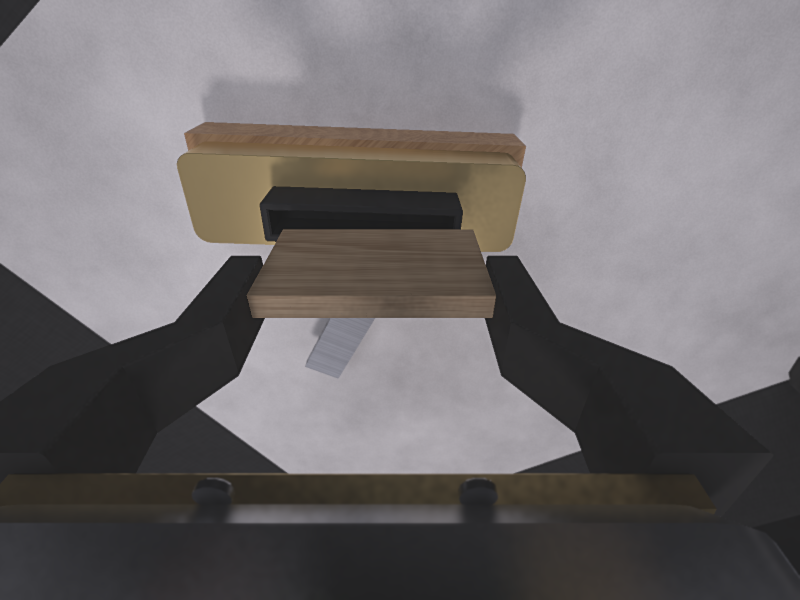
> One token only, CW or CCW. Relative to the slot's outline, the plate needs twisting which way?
CW

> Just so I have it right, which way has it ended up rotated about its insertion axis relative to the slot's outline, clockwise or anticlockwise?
Anticlockwise

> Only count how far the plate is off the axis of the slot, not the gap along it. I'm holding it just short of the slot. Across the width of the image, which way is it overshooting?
To the right.

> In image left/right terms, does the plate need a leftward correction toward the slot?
Yes

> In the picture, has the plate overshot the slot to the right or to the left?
It has overshot to the right.
